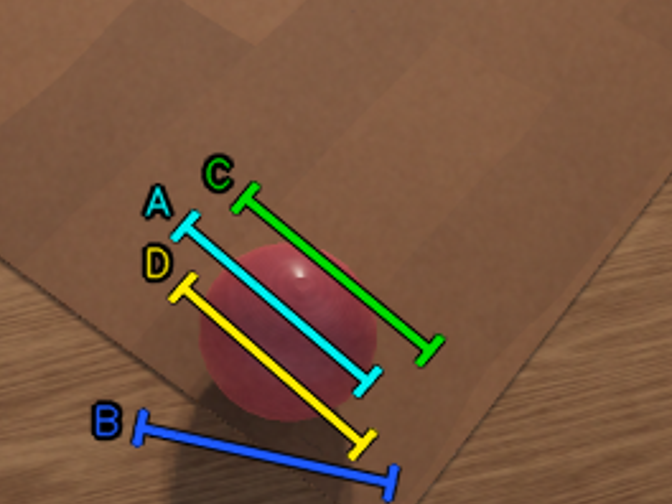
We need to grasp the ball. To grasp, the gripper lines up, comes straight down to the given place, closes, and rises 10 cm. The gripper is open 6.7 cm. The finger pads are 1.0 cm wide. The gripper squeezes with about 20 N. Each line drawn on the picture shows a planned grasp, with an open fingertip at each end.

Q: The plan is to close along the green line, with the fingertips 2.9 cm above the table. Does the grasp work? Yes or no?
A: No
